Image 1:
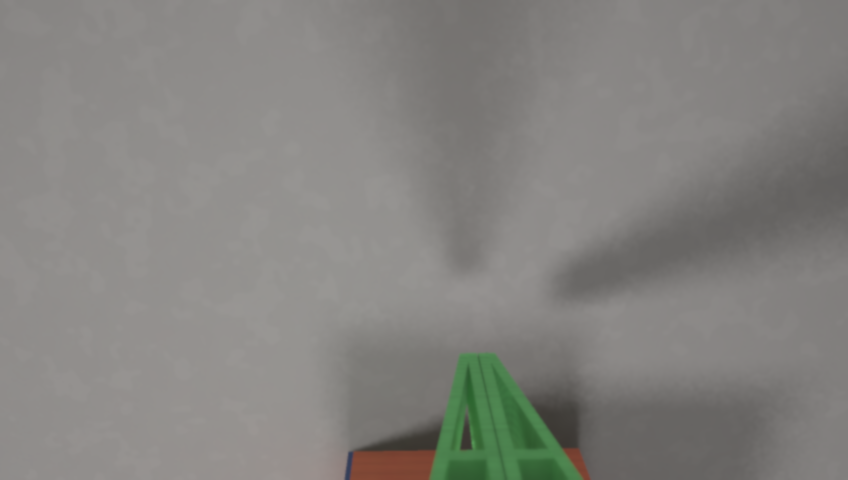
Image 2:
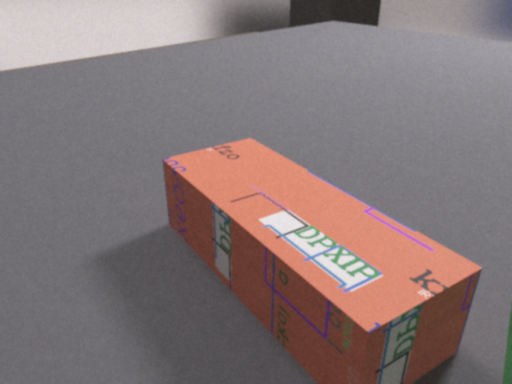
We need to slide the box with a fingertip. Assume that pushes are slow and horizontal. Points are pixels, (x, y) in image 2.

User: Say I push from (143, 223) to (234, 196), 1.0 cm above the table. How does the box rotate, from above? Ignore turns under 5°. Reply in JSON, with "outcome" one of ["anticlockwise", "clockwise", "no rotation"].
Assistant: {"outcome": "clockwise"}
